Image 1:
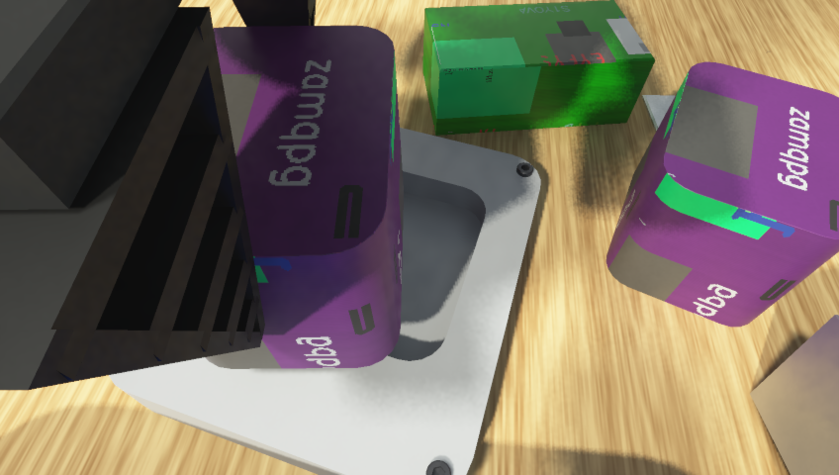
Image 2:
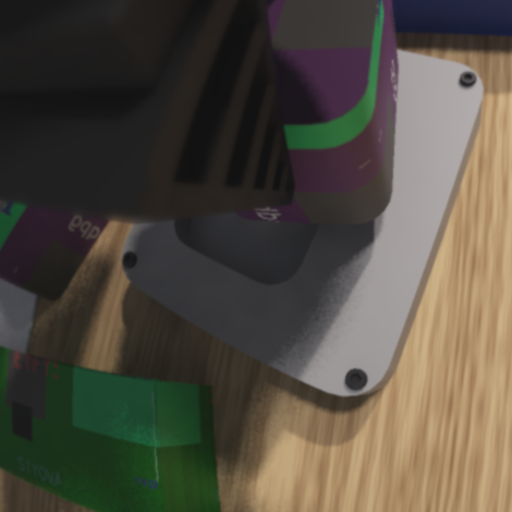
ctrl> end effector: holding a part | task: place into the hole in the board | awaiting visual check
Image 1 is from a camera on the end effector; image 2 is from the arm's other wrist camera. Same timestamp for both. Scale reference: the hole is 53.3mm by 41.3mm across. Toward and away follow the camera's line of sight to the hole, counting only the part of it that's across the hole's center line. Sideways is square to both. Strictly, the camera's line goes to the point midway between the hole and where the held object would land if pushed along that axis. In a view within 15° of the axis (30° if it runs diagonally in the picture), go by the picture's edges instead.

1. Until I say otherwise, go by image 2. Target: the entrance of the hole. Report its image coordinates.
[264, 175]
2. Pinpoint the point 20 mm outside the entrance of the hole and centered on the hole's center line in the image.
[234, 136]
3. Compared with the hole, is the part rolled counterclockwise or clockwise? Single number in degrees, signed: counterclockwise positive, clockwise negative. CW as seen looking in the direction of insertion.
19
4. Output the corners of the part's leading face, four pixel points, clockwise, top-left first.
[264, 50], [400, 46], [391, 225], [220, 217]
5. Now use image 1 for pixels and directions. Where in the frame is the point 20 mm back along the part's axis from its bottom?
[291, 196]
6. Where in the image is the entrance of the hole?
[388, 248]
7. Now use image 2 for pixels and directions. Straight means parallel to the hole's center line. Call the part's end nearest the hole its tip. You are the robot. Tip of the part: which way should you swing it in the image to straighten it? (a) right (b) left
a
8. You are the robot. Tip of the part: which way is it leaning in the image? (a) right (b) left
b
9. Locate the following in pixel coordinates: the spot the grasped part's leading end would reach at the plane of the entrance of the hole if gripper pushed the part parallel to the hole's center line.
[325, 145]
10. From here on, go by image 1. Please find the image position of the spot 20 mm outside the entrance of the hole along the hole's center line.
[385, 196]
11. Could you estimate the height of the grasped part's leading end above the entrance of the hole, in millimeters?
10.4
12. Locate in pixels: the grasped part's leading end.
[312, 254]
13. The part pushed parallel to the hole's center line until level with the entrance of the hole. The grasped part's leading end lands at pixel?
[319, 279]
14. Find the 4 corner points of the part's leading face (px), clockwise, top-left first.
[246, 170], [404, 168], [399, 367], [189, 369]
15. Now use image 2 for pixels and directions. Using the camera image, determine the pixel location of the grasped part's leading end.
[315, 124]
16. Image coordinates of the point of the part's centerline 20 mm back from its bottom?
[295, 72]
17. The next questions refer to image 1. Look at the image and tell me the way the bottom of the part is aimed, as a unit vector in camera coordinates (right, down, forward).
[0.01, 0.59, 0.81]
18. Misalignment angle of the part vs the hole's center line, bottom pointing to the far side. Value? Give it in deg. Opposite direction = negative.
0
